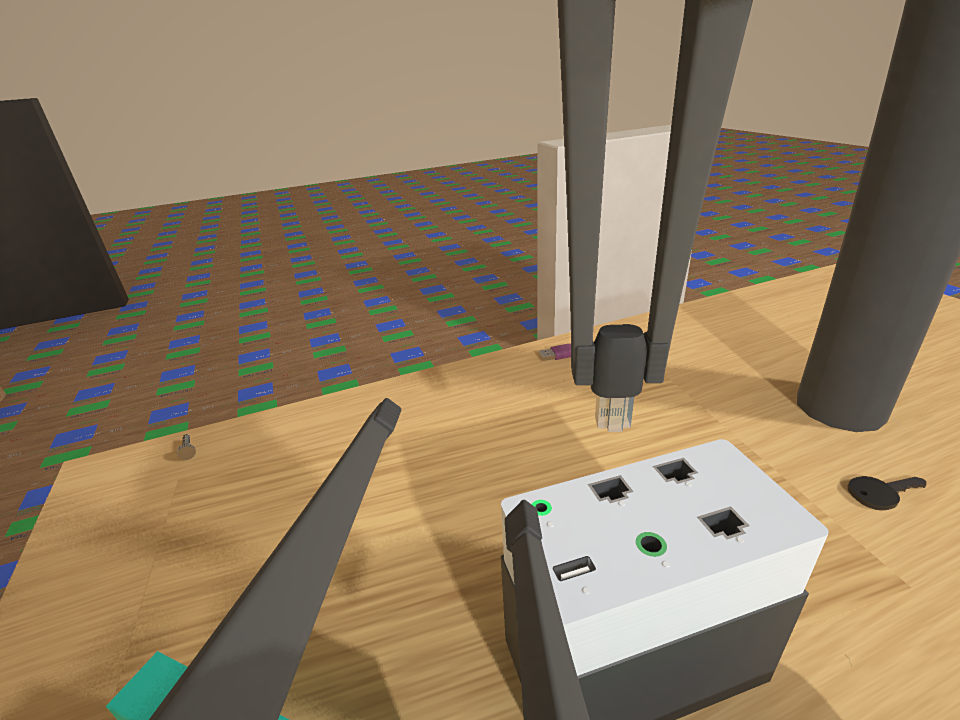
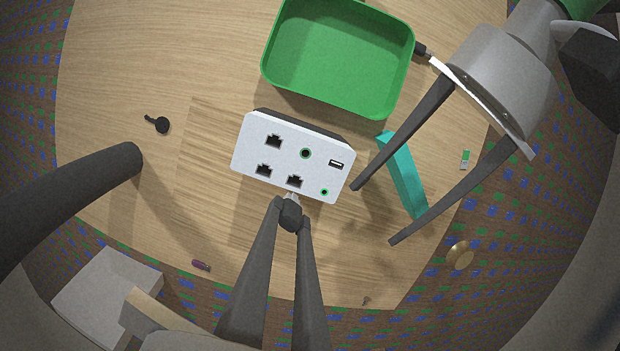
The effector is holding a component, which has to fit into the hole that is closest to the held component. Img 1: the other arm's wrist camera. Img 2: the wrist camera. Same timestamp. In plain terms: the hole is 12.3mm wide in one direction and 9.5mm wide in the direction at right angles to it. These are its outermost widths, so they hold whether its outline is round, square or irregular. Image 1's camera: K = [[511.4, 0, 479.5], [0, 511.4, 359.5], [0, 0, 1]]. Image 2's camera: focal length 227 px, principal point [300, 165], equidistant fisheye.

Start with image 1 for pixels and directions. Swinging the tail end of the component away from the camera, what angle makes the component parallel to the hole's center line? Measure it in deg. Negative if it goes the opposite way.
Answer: 0
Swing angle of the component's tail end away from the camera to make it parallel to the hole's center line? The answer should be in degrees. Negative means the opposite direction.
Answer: 0
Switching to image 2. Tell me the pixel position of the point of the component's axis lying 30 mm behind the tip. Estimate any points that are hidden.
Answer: [289, 218]
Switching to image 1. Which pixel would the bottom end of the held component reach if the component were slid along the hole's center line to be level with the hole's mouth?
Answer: [606, 481]
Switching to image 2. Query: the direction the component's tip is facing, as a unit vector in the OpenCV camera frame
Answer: [0.00, -0.29, 0.96]
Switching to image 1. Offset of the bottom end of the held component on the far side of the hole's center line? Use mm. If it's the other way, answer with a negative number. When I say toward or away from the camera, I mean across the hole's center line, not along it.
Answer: 3.1
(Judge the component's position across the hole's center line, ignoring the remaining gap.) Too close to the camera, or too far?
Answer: Too far.
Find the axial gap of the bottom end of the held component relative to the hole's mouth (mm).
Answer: 29.3 mm
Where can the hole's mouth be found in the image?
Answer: [610, 488]
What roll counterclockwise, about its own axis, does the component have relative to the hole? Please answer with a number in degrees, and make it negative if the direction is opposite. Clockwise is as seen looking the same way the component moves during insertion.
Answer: -19
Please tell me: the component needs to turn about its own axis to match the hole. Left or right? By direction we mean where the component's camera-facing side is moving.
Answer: right
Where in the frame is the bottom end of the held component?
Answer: [612, 422]
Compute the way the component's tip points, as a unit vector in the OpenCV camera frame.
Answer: [0.06, 0.85, 0.52]
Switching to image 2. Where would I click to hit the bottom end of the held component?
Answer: [291, 199]
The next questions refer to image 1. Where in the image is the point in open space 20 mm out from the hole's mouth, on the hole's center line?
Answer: [614, 448]
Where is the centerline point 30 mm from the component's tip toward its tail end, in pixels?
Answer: [619, 351]
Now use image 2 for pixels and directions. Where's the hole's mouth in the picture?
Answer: [294, 181]
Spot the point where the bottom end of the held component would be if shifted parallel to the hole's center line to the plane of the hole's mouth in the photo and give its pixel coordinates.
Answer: [292, 185]
